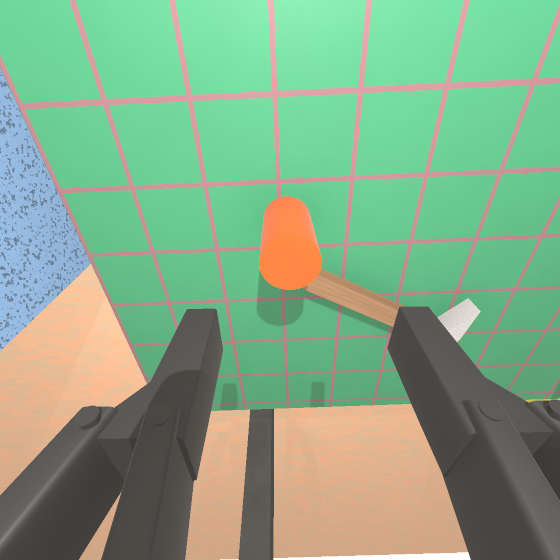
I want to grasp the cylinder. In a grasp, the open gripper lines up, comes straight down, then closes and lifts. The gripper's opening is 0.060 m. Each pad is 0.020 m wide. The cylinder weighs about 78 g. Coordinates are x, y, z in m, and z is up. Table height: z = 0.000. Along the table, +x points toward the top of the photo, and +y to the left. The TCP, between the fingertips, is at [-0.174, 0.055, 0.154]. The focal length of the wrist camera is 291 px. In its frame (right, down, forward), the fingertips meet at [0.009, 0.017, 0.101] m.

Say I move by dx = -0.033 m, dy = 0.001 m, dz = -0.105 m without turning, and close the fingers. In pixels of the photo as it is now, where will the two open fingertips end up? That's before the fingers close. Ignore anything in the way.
[248, 261] and [332, 261]

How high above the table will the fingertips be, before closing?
0.049 m

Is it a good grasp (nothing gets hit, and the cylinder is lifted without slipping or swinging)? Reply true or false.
true

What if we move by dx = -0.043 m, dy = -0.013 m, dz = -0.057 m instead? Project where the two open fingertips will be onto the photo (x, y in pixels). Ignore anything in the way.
[265, 316] and [366, 315]

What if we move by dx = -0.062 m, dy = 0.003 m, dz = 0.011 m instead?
[224, 454] and [363, 452]

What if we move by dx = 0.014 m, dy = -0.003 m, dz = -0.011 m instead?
[229, 281] and [399, 279]

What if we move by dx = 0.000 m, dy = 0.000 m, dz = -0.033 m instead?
[232, 278] and [367, 276]
